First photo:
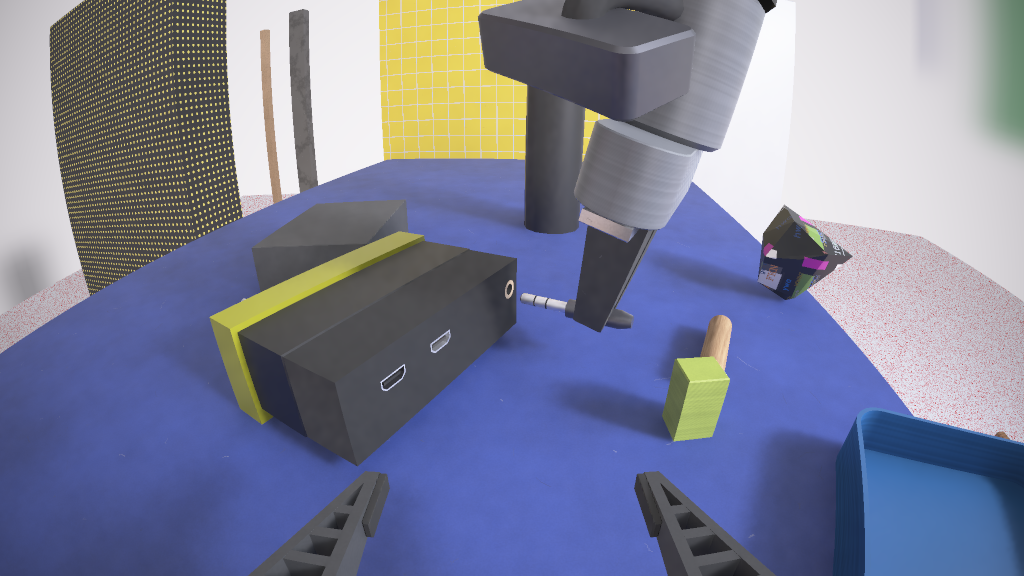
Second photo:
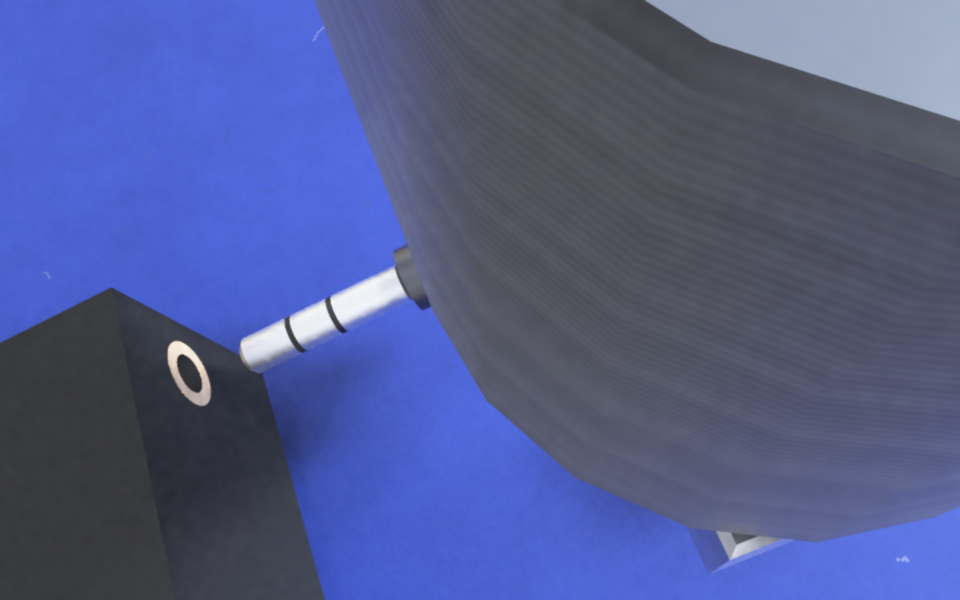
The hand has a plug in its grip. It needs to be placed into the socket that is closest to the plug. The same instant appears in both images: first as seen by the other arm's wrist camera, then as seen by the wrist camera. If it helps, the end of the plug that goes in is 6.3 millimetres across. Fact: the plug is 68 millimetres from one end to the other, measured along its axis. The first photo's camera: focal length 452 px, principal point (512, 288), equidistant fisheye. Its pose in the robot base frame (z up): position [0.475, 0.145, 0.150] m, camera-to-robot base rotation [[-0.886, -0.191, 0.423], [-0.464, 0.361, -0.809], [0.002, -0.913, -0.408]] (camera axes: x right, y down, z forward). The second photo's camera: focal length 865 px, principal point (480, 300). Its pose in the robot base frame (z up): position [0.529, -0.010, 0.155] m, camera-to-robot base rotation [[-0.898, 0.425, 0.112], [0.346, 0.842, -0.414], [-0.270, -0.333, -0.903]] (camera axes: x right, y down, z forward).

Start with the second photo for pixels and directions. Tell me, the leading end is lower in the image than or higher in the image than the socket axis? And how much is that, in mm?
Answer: 1.8 mm lower
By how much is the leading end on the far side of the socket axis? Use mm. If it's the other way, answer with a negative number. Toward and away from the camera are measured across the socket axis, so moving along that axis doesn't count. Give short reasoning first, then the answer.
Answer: The second photo: leading end at (246, 358), socket at (189, 373)
The first photo: leading end at (521, 297), socket at (509, 289)
Let g be the gap along the axis, d the offset away from the second photo's camera, and s the offset downward in the second photo
s ≈ 1.8 mm
In the second photo it looks 9.0 mm out along the axis: 0.91 g + 0.43 d = 9.0
In the first photo it looks 3.4 mm across the axis (down is positive): 0.57 d + 0.82 s = 3.4
Solving: g = 8.3 mm, d = 3.4 mm
Answer: 3.4
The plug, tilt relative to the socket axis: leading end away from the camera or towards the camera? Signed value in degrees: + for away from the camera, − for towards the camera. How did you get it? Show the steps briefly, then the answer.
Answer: If it were straight, the plug would be seen about 68° from end-on
It's seen about 68° from end-on
Its back end leans 68 - 68 = 0°
Answer: 0
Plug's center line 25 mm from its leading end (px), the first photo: (560, 306)
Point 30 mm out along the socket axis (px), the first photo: (555, 299)
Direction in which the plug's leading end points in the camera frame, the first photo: [-0.89, -0.19, 0.42]
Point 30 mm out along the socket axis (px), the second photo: (353, 294)
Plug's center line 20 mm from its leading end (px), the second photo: (354, 306)
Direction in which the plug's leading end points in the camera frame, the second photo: [-0.90, 0.42, 0.11]
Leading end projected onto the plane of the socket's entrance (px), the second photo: (202, 379)
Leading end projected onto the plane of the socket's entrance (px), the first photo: (509, 295)
